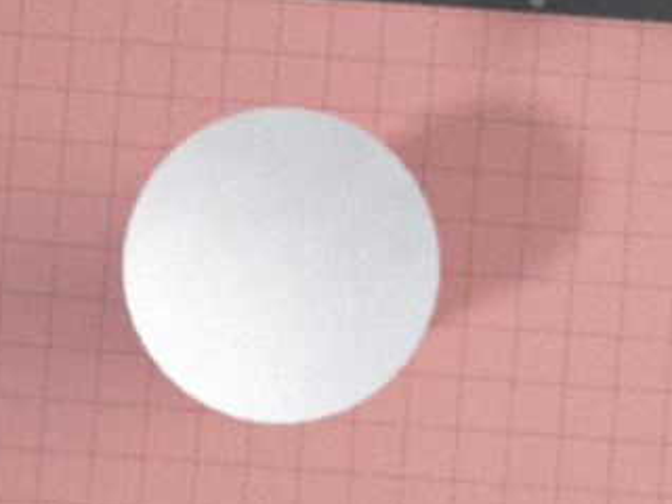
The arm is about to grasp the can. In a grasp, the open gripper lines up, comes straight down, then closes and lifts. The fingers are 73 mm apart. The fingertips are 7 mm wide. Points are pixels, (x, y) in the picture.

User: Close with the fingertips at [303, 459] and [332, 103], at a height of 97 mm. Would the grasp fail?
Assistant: No
